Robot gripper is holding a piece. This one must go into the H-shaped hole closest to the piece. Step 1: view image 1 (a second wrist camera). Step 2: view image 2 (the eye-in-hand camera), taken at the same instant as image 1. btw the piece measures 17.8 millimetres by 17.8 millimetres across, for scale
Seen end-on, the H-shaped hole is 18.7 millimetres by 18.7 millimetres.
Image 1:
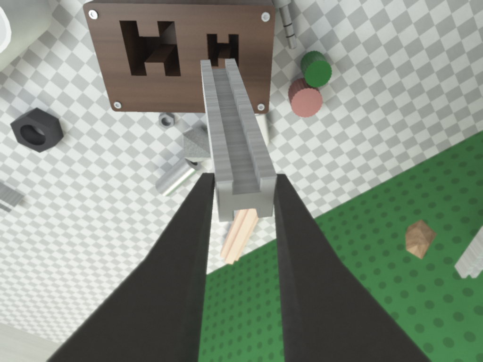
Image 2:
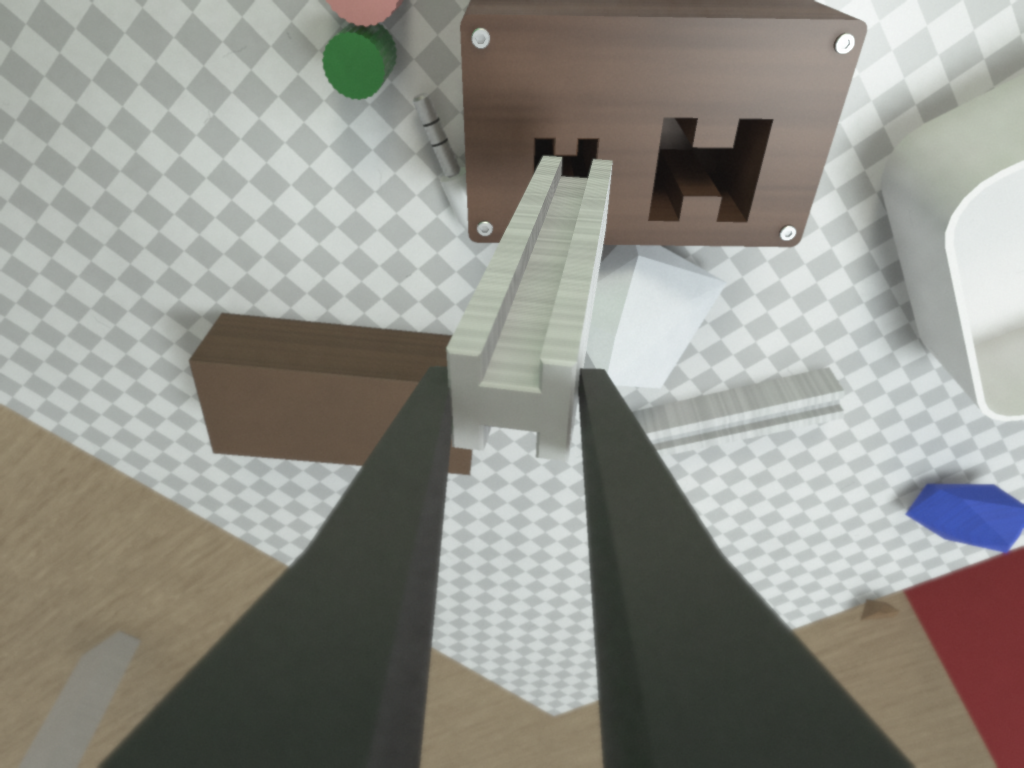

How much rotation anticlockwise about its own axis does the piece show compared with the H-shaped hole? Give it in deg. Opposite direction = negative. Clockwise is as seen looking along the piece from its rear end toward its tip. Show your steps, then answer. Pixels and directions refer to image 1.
Across its tip, its midline runs from [202, 76] to [233, 74]
Matched to the H-shaped hole, that would run from [202, 76] to [233, 74]
So it's rolled about 0°
=> 0

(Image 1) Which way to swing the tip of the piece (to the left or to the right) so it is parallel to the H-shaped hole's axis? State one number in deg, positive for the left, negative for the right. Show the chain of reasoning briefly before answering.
Tip at [218, 75]
50 mm back along its center line: [229, 123]
If it were straight, that would be at [208, 117]
The difference has a component of 21.1 px to the right
At about 2.42 px/mm, that's 21.1 / 2.42 = 8.7 mm
Its rear end leans asin(8.7 / 50) = 10° that way, so its tip points to the left
=> -10

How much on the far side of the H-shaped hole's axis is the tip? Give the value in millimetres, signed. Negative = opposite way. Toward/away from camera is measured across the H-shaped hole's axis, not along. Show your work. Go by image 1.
Image 1: tip at [218, 75], H-shaped hole at [223, 50]
Image 2: tip at [575, 192], H-shaped hole at [564, 170]
Let g be the gap along the axis, d the offset away from image 1's camera, and s the offset to the right in image 1
s ≈ 0.1 mm
In image 1 it looks 12.7 mm out along the axis: 0.27 g + 0.96 d = 12.7
In image 2 it looks 5.8 mm out along the axis: 0.35 g - 0.84 d - 0.41 s = 5.8
Solving: g = 28.9 mm, d = 5.1 mm
=> 5.1

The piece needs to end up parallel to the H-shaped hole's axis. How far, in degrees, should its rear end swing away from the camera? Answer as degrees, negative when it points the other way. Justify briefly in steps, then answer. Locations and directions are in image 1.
Tip at [218, 75]
50 mm back along its center line: [229, 123]
If it were straight, that would be at [208, 117]
The difference has a component of 1.7 px further from the camera
At about 2.16 px/mm, that's 1.7 / 2.16 = 0.8 mm
Its rear end leans asin(0.8 / 50) = 1° that way, so its tip points nearer to the camera
=> -1
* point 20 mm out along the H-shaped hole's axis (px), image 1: [221, 61]
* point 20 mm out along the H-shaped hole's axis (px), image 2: [568, 196]
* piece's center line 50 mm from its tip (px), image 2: [551, 272]
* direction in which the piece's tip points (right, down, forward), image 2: [0.17, -0.57, 0.81]
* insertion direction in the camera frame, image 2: [0.01, -0.62, 0.78]
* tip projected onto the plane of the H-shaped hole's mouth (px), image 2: [569, 154]
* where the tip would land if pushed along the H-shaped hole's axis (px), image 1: [221, 59]

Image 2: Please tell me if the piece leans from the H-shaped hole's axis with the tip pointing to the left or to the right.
right

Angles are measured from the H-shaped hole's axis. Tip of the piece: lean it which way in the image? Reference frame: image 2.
Left
